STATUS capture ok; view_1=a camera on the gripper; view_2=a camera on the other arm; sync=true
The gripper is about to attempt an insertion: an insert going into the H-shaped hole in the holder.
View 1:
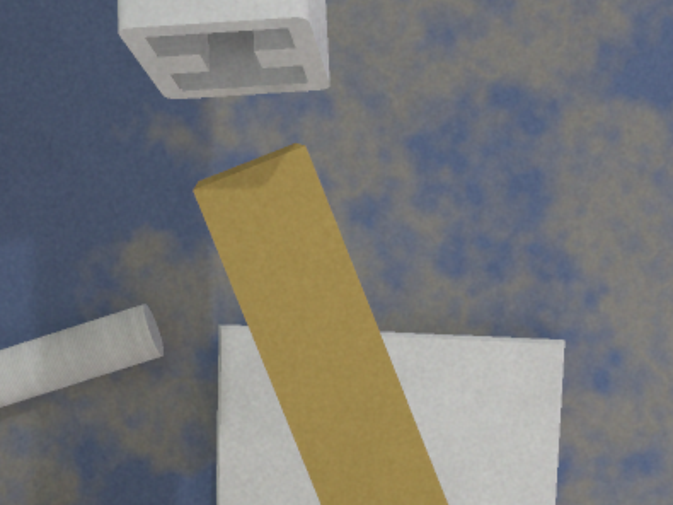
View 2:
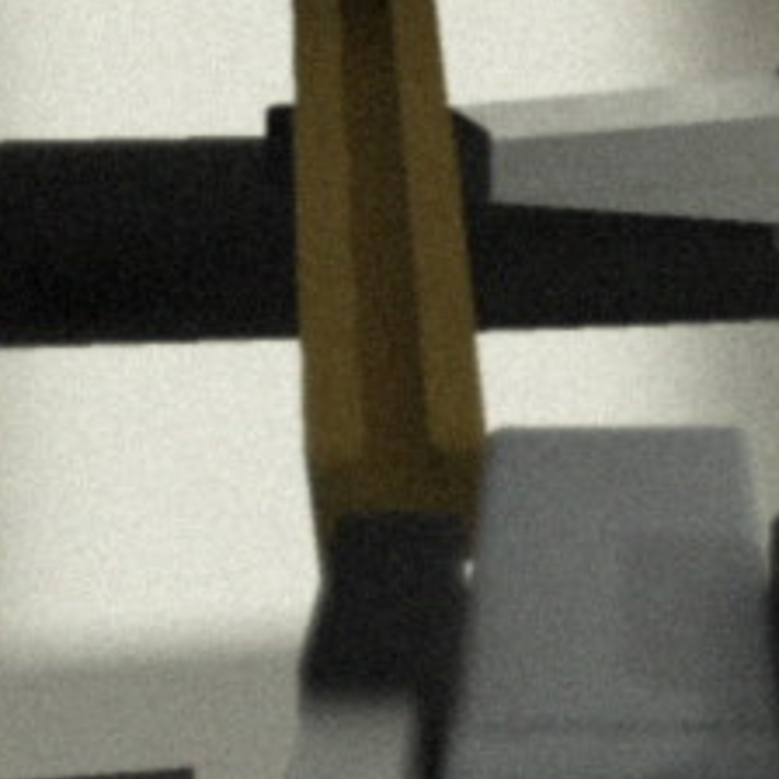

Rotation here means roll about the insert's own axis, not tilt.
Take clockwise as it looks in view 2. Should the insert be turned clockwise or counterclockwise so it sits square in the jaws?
clockwise

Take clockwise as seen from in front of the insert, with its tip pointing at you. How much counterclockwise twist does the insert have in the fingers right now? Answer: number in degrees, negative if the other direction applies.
+4

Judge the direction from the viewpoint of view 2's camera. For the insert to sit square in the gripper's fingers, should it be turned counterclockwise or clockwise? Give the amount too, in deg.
4° clockwise
